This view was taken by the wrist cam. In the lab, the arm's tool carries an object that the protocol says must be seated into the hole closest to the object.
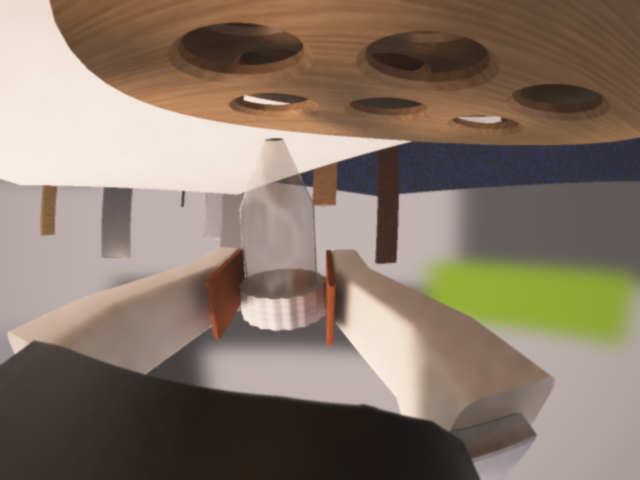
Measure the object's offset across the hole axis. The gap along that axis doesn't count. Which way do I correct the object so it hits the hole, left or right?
left

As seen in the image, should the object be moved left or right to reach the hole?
Left

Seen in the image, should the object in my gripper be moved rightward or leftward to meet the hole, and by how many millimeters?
Leftward, 1 mm

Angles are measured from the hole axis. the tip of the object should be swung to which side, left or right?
right

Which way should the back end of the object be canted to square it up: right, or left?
It should be canted left.

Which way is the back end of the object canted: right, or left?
It's canted right.
